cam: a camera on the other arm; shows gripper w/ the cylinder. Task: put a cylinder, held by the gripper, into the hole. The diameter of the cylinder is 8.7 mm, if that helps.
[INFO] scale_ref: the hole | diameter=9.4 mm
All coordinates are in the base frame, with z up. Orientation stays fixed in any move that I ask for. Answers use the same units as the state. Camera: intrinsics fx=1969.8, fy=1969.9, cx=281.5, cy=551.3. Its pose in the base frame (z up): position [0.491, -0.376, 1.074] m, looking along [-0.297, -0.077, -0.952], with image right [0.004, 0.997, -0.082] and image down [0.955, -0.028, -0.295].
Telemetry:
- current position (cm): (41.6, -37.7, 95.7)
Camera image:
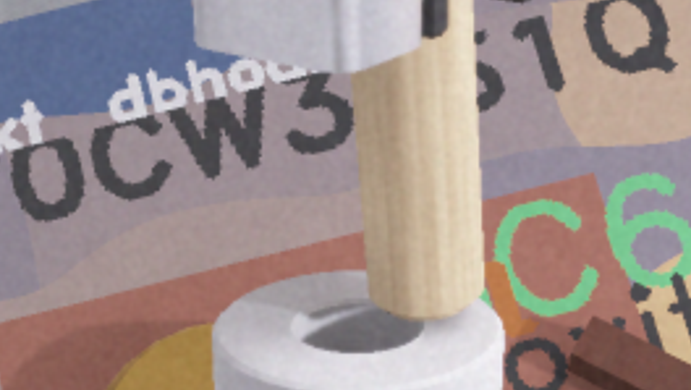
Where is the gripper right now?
(41.6, -37.7, 95.7)
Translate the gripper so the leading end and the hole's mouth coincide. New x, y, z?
(41.8, -38.2, 95.8)
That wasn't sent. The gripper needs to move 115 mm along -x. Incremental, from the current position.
(-11.5, 0.0, 0.0)
